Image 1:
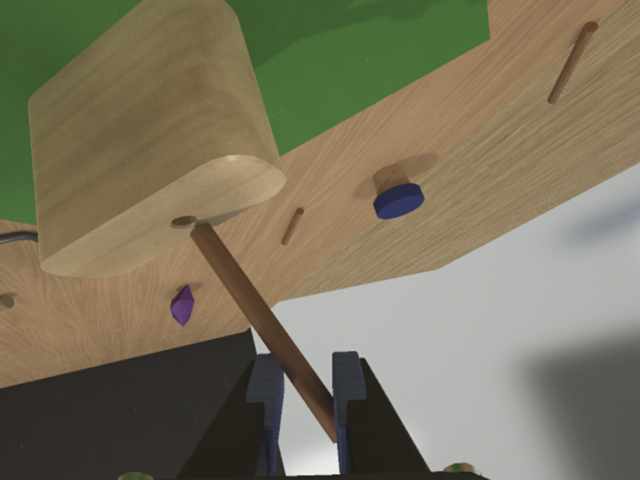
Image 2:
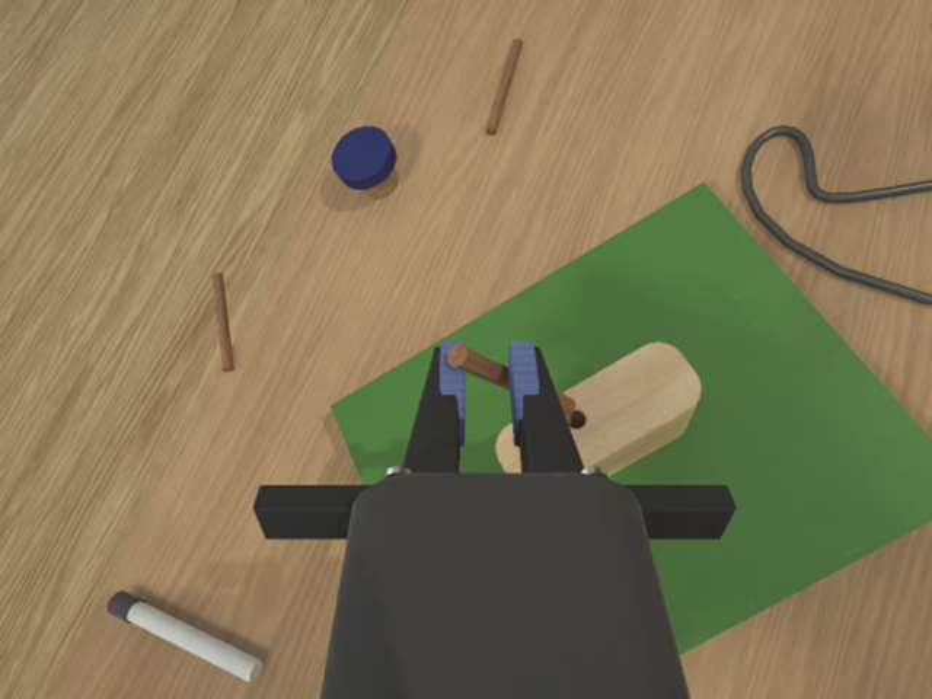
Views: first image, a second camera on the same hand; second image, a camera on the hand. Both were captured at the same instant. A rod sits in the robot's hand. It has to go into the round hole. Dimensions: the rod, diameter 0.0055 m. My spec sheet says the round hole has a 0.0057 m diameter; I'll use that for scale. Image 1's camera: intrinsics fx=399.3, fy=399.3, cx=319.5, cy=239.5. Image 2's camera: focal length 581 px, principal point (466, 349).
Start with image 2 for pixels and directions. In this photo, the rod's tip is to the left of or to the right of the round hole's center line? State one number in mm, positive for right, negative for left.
-2.2

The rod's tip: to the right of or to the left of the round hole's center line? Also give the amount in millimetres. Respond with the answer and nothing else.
left, 2.2 mm

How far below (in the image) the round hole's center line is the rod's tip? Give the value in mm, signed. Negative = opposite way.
-4.0

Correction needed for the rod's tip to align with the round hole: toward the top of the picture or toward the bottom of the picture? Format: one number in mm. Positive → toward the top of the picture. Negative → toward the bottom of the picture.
-4.0

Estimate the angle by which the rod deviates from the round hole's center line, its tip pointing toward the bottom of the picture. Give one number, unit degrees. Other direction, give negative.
1.2
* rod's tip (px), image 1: (200, 230)
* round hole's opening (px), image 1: (184, 222)
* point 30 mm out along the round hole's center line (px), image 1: (210, 350)
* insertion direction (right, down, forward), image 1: [-0.29, -0.91, 0.30]
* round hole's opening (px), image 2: (576, 419)
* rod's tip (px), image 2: (567, 406)
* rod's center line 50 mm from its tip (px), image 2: (473, 362)
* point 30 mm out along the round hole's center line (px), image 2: (565, 395)
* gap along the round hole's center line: 1.1 mm
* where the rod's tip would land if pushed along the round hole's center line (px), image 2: (567, 406)
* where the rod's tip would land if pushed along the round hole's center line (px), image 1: (199, 225)

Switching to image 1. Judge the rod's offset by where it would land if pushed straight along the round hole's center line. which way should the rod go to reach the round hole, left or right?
left
